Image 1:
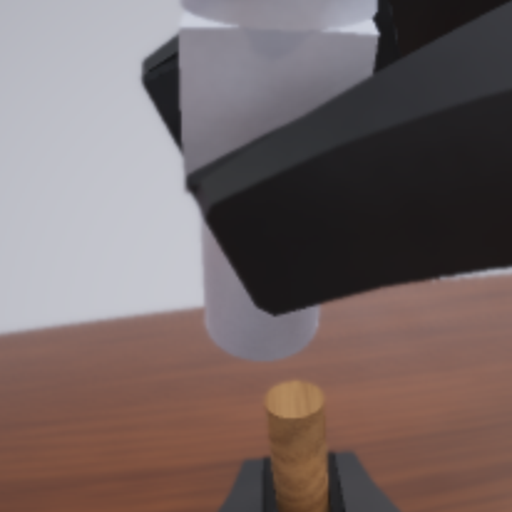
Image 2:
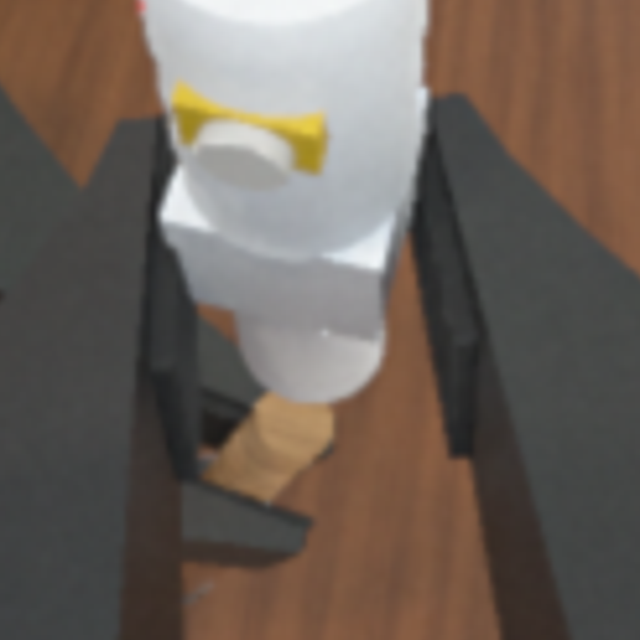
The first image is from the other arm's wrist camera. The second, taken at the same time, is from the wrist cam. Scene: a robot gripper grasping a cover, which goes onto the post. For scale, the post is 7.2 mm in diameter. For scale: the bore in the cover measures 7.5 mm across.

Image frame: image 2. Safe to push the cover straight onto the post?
No. Swing the cover's rear end 17° right and 2° toward the top of the picture, pivoting on its leading end. Shift the cover 2 mm right and 3 mm toward the bottom of the picture. Then guide it straight on.
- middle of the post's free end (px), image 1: [294, 399]
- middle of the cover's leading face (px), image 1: [261, 319]
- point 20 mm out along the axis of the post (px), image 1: [283, 247]
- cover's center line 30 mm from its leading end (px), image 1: [274, 46]
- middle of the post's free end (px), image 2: [295, 421]
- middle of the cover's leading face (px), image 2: [312, 337]
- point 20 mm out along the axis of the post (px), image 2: [360, 349]
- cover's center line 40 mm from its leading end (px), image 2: [292, 102]
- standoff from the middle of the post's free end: 13 mm
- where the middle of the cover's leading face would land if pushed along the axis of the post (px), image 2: [275, 385]
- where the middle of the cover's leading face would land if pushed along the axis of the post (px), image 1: [271, 414]
